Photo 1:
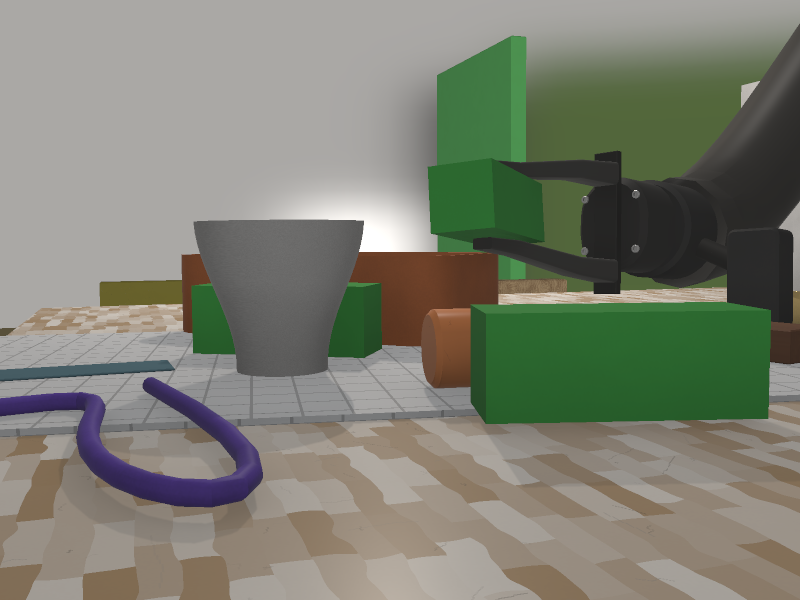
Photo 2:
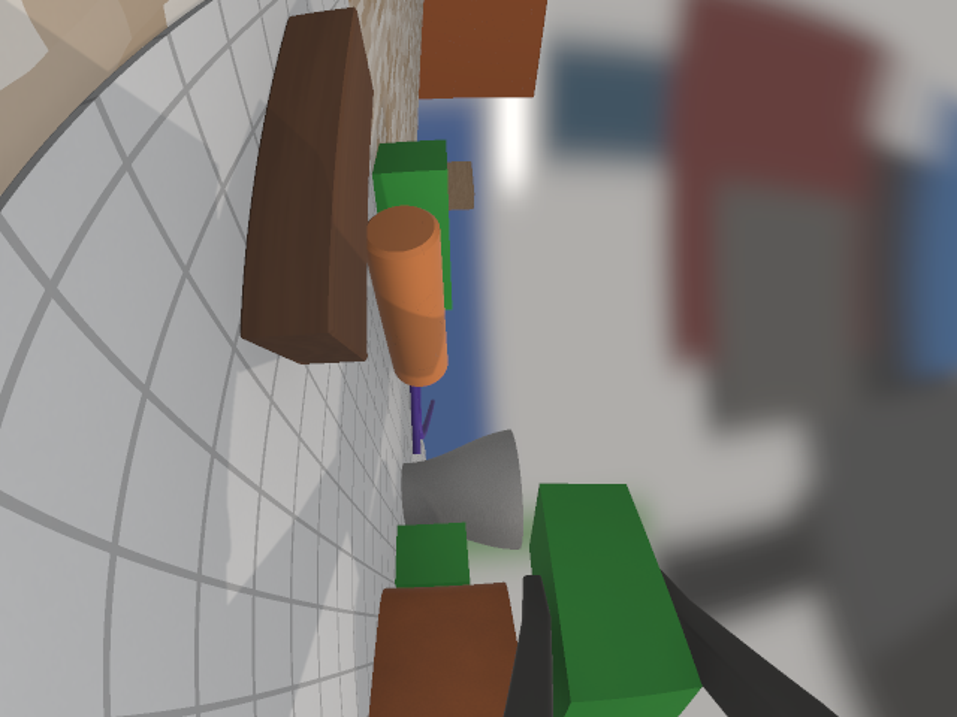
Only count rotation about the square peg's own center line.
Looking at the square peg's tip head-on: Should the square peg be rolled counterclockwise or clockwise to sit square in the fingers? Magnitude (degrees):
4 degrees clockwise
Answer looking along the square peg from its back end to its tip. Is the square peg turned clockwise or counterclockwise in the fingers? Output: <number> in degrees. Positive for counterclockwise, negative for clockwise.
-4
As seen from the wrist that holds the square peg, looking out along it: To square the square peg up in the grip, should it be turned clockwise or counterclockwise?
Counterclockwise
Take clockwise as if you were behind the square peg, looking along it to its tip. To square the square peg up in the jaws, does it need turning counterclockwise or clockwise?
Counterclockwise
